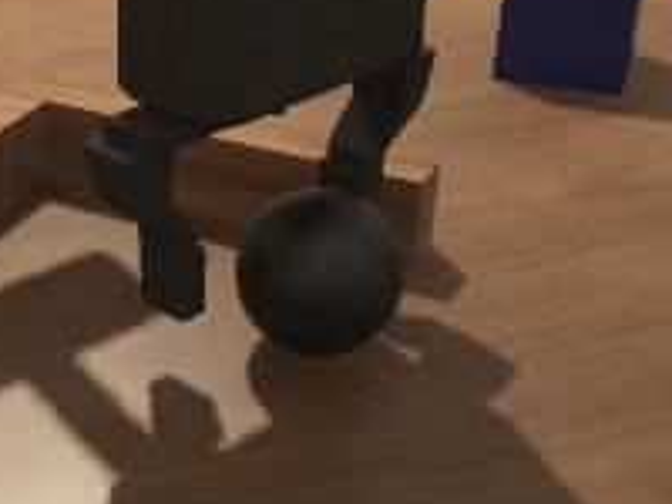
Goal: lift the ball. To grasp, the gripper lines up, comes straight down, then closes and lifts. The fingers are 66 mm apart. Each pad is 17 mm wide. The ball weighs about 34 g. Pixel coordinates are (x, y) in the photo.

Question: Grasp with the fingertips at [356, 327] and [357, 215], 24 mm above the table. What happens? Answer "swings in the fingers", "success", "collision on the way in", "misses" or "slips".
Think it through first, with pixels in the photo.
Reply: Way in: clear.
The fingers overlap it by 24 mm from their tips.
Width at the pads: 47 mm
Once gripped, the pads press on it about 10° from head-on.
Weight: about 34 g
Center of mass: [319, 272], 11 mm horizontally from the middle of where it's gripped
The pads can hold that.
Answer: success
